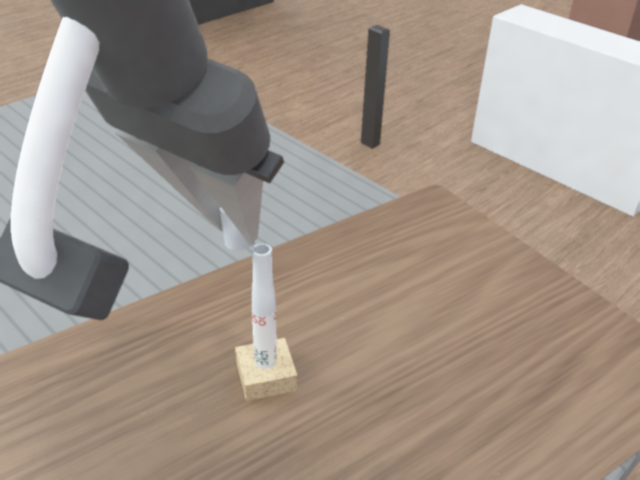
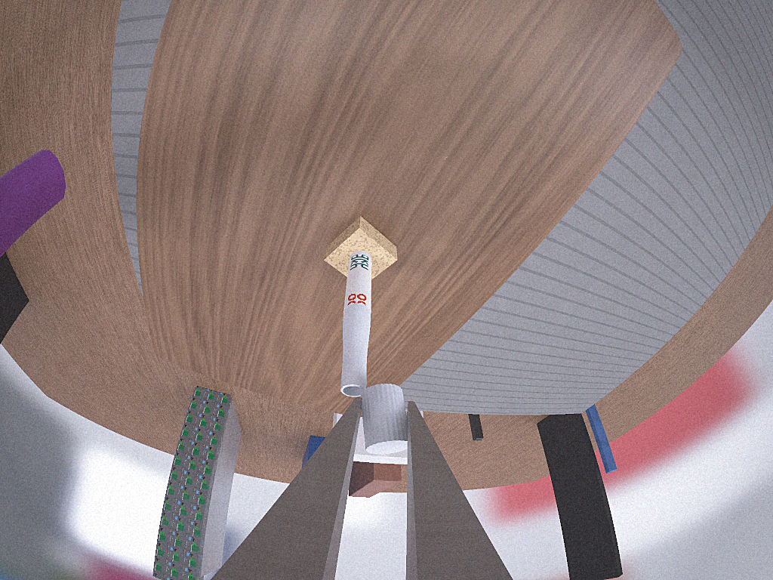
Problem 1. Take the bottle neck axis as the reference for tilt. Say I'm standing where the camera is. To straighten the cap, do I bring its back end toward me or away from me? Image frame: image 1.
Toward
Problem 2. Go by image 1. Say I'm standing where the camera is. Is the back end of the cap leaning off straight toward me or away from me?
Away
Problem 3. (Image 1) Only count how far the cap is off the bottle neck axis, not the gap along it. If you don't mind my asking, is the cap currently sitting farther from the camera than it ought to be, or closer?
farther
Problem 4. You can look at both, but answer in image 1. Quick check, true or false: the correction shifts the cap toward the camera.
True
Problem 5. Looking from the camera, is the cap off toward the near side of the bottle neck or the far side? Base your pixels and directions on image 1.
Far side
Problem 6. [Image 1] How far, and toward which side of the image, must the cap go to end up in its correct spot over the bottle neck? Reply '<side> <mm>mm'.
right 12.2mm
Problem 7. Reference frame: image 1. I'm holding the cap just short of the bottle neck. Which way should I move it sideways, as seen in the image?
Right.
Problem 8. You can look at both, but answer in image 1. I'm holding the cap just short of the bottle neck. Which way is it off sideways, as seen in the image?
Left.
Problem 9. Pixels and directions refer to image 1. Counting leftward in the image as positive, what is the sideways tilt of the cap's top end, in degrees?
4°
